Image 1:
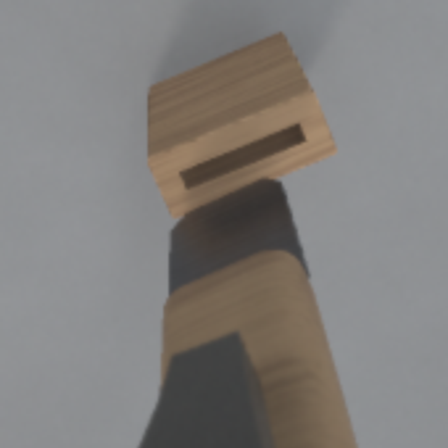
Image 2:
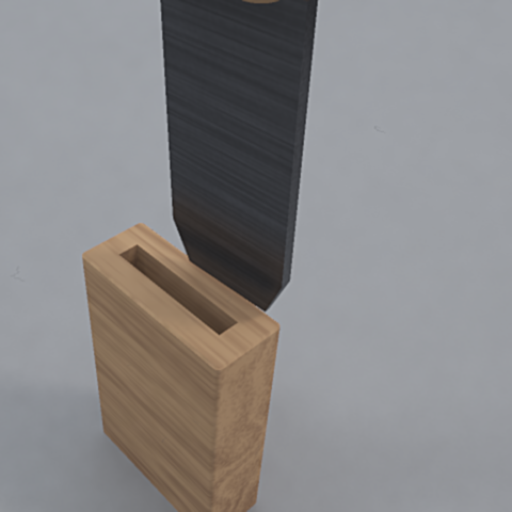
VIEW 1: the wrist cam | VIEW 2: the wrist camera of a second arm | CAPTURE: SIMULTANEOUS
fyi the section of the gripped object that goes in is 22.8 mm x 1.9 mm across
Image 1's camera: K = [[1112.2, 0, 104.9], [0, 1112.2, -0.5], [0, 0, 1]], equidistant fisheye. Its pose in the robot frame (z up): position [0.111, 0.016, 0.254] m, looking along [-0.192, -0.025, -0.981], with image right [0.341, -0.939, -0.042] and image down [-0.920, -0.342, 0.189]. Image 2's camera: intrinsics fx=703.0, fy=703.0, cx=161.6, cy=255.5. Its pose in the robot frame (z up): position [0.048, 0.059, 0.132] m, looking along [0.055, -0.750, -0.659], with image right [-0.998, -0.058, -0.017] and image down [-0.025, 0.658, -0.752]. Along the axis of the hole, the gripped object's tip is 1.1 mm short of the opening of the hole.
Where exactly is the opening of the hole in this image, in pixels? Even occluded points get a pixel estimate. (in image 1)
(242,156)
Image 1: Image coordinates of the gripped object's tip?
(225,197)
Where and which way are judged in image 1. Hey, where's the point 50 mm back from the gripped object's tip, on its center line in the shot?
(238,302)
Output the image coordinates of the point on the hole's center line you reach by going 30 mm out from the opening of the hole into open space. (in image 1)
(256,215)
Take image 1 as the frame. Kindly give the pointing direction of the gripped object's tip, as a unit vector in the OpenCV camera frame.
[0.06, -0.14, 0.99]
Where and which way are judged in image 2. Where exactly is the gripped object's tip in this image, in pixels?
(227,284)
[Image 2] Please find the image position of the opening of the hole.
(175,286)
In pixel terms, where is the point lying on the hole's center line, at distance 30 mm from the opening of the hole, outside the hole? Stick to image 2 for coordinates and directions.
(174,126)
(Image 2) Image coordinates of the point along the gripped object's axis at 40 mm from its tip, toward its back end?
(230,56)
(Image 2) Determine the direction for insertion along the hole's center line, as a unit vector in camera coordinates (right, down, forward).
[0.02, 0.75, 0.66]
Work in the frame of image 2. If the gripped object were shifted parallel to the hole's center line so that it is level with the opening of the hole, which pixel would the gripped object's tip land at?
(227,289)
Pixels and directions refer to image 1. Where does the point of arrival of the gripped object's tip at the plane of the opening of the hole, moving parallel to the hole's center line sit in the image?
(225,195)
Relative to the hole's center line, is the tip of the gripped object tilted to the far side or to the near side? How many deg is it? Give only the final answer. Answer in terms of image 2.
Far side, 2.1°
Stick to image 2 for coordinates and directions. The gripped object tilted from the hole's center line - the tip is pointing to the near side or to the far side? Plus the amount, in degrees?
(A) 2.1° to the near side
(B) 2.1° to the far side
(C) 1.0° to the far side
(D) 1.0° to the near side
B
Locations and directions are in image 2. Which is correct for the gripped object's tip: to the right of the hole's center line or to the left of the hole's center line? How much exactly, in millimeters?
Right, 9 mm
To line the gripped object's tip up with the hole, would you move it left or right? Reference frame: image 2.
Left
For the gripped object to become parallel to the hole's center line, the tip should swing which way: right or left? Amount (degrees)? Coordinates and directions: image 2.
Left, 2.0°
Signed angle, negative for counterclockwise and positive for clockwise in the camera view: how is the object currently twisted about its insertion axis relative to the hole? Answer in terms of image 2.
-2.8°
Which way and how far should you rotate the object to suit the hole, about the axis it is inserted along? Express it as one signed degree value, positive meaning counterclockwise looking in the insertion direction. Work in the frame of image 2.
-2.8°
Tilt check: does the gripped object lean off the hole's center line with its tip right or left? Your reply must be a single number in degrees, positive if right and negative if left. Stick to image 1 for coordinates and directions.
0.6
